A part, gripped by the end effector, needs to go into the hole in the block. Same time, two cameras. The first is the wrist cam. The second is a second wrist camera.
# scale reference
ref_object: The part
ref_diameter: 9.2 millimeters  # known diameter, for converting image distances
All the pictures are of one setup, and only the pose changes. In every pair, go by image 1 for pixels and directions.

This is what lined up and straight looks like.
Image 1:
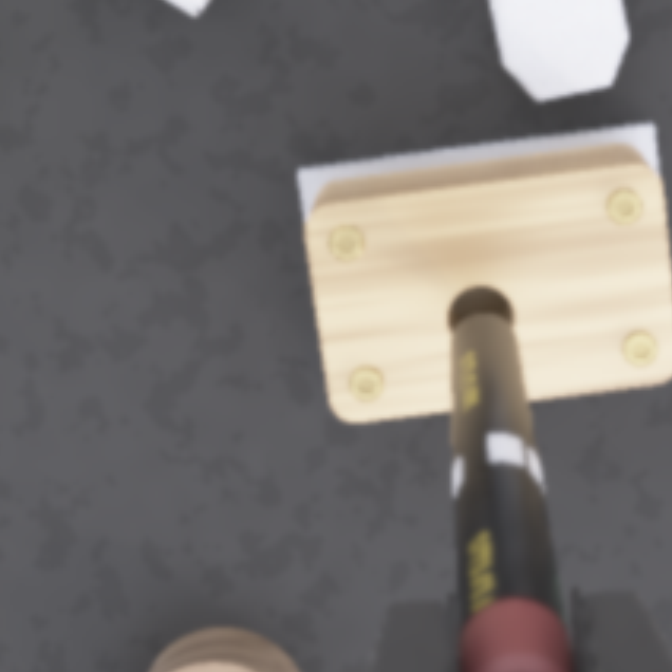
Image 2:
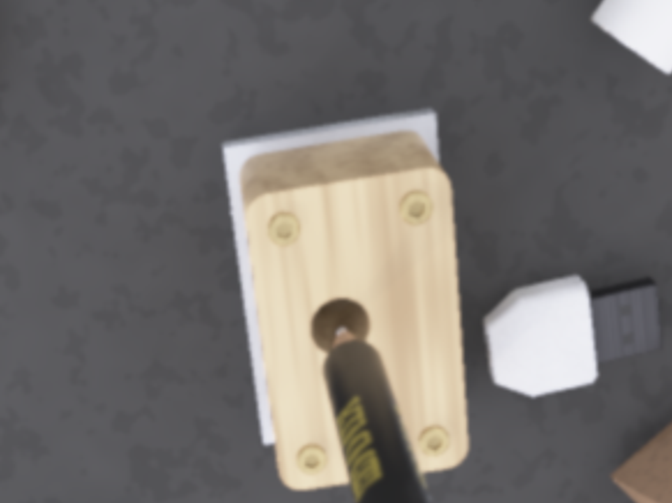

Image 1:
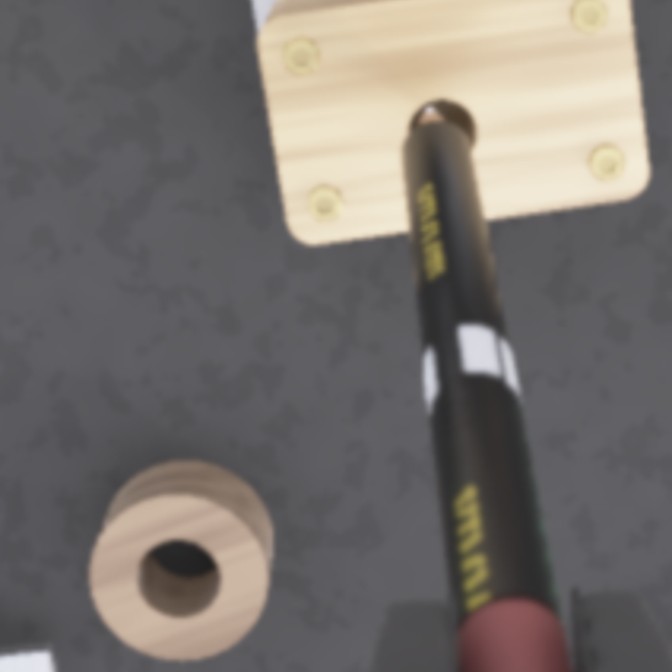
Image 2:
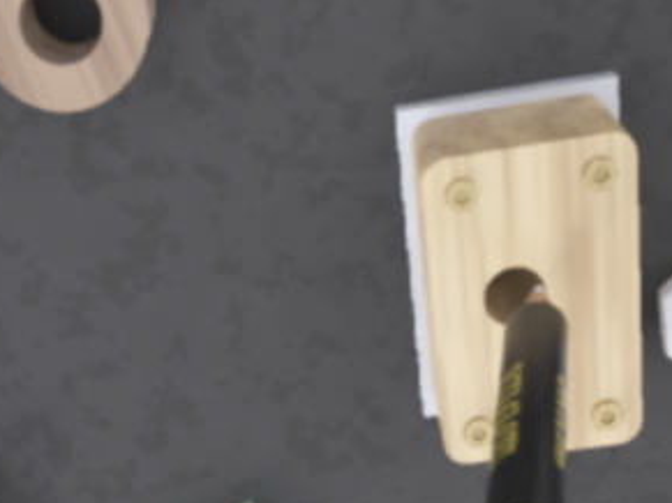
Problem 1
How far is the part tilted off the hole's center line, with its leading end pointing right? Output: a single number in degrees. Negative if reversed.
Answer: -2
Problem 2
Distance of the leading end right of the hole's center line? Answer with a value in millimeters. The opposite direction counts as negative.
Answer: -1.7
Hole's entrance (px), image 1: (442, 134)
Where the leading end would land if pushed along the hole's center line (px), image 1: (429, 109)
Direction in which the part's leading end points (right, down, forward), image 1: [-0.05, -0.45, 0.89]

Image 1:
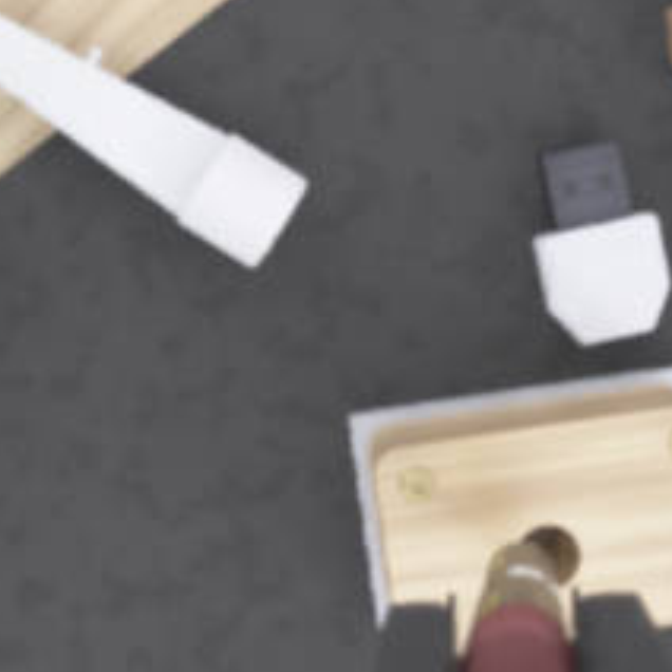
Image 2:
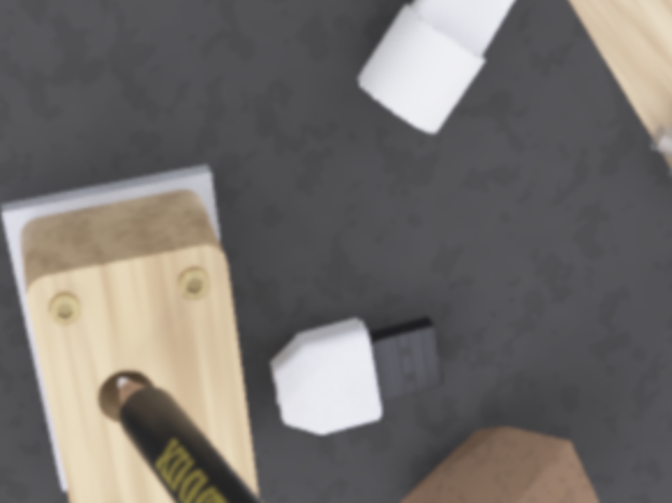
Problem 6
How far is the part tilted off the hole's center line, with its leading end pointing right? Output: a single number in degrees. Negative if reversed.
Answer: 7
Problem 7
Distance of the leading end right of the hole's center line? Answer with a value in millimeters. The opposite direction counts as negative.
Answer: -4.1
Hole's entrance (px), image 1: (548, 557)
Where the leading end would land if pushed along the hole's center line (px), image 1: (519, 564)
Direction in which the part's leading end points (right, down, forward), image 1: [0.04, 0.01, 1.00]

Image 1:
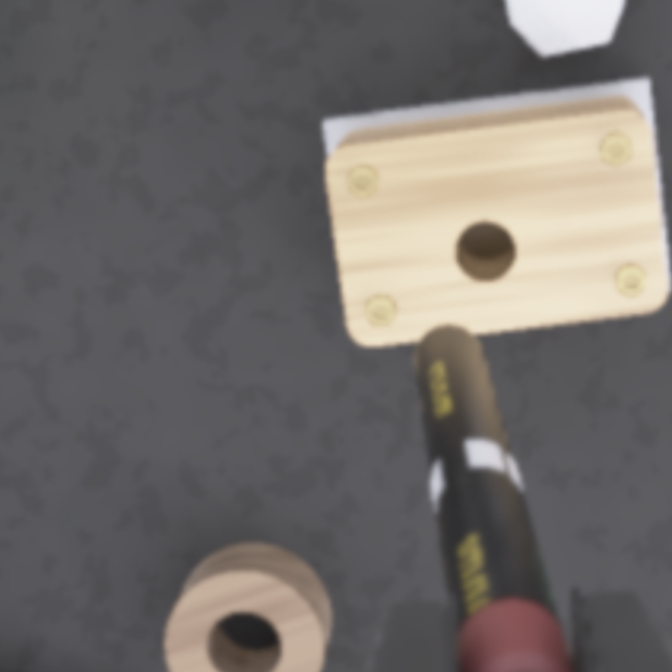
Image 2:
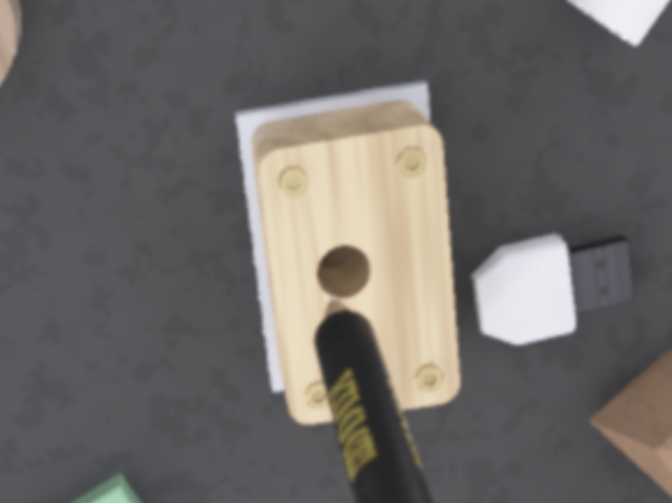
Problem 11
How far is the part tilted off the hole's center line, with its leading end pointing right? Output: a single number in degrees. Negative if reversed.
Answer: -4
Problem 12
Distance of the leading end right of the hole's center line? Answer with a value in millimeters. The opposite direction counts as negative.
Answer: -5.5
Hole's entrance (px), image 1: (485, 251)
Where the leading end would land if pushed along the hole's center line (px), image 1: (449, 288)
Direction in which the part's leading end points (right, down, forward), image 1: [-0.04, -0.24, 0.97]

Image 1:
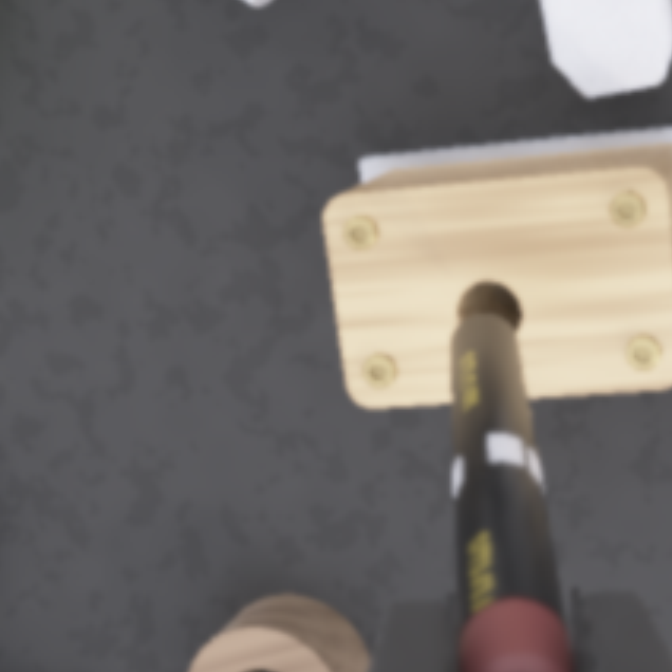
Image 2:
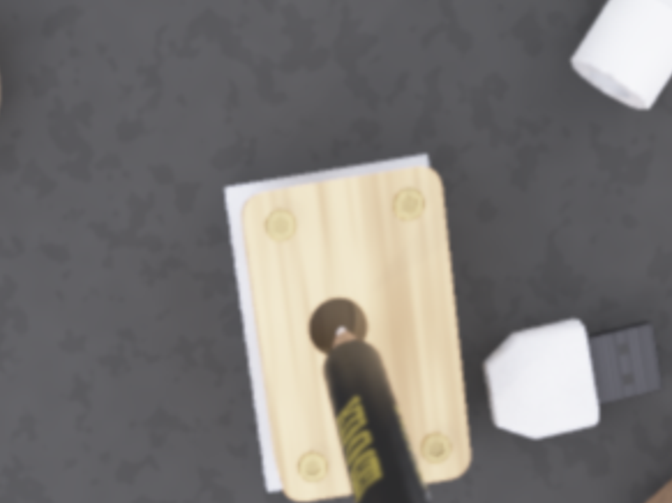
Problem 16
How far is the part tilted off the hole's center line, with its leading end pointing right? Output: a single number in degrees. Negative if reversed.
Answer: -15
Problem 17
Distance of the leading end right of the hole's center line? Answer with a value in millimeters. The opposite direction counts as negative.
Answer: 0.1
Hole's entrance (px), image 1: (489, 313)
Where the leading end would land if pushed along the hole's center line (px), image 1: (490, 313)
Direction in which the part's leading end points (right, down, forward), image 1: [0.00, -0.25, 0.97]
